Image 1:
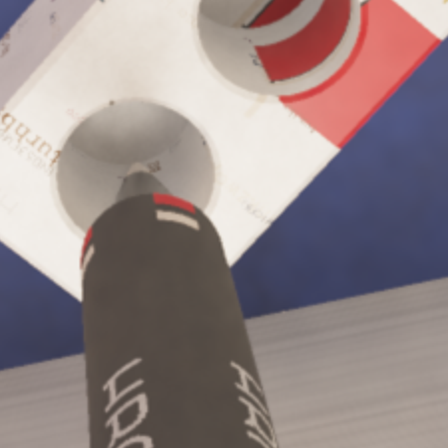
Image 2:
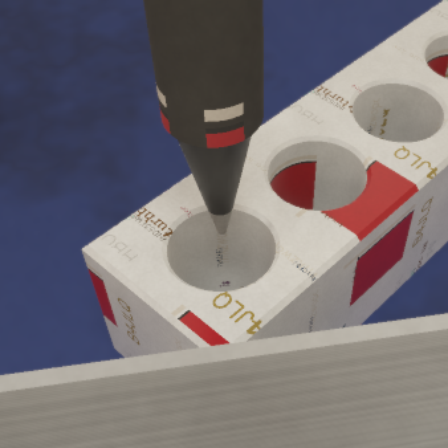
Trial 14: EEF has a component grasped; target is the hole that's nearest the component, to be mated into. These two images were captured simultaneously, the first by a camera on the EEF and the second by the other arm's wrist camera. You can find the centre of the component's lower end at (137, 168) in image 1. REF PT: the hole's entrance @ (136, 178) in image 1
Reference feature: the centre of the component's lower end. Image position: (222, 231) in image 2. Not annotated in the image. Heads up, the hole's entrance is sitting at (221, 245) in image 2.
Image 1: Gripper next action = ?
Shift the component 2.3 mm away from the camera. Then push it straight in.
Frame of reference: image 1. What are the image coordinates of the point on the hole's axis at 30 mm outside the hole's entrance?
(150, 269)
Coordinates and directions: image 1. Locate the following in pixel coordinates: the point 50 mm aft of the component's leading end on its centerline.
(164, 335)
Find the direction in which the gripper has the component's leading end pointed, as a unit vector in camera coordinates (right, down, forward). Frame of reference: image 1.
[-0.01, -0.26, 0.97]
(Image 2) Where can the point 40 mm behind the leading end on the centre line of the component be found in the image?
(209, 67)
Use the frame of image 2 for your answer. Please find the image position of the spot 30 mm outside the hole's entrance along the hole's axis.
(212, 133)
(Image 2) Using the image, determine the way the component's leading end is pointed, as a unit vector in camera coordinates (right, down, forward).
[-0.03, 0.58, 0.82]
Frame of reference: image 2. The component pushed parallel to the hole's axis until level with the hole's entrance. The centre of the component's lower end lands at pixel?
(222, 237)
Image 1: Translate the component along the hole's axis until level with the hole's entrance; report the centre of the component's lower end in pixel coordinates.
(136, 163)
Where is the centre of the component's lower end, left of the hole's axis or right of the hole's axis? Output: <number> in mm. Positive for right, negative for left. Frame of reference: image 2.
0.4
